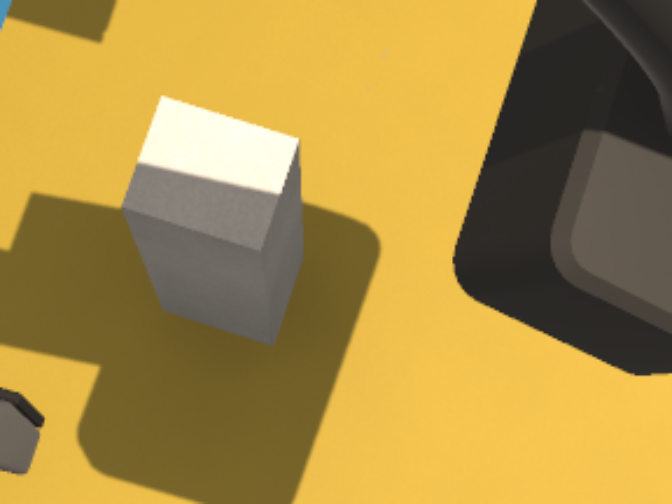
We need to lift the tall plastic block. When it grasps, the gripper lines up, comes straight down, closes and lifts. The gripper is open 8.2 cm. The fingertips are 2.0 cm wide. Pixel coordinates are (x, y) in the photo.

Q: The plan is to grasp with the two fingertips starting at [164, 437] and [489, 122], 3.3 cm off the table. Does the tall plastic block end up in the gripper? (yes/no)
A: no
